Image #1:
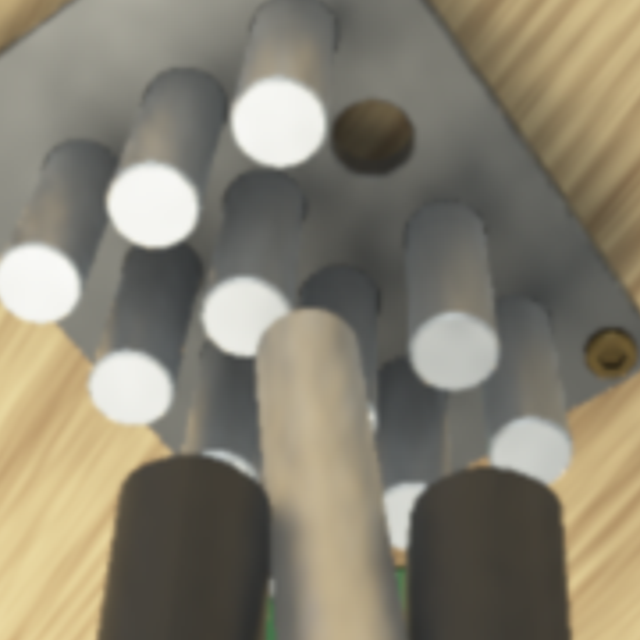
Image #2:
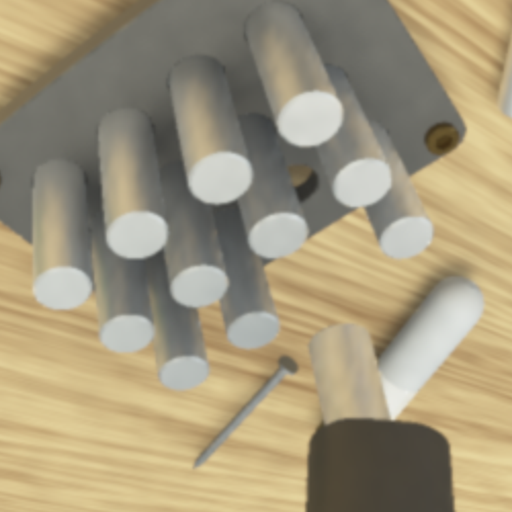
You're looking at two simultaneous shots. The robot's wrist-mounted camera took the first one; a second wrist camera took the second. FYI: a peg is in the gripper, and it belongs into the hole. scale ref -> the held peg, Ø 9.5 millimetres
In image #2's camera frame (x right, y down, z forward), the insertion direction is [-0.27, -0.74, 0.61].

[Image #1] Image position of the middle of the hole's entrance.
[372, 139]

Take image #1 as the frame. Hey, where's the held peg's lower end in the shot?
[306, 350]

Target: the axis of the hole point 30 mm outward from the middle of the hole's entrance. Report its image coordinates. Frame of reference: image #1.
[370, 255]

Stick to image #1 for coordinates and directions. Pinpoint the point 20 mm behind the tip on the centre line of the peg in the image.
[322, 486]

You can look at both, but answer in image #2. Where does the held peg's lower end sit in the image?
[338, 339]

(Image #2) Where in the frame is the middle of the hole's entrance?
[294, 185]

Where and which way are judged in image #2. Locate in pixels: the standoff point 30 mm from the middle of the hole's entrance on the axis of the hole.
[332, 298]

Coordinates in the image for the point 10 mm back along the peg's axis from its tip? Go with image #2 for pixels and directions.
[351, 396]

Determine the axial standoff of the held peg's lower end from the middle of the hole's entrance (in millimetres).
44 mm

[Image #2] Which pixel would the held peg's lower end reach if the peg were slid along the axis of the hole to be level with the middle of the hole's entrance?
[279, 163]

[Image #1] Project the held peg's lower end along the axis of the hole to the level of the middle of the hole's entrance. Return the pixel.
[323, 162]

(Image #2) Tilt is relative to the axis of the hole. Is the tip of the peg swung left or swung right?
It's swung right.

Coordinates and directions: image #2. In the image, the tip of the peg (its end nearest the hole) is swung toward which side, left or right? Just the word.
right

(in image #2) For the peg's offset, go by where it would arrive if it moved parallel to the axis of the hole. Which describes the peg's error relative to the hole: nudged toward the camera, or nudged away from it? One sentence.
It's nudged toward the camera.

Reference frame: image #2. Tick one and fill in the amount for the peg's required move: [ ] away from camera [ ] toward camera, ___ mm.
Away from camera, 6 mm

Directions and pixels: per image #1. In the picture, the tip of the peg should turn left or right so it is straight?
right
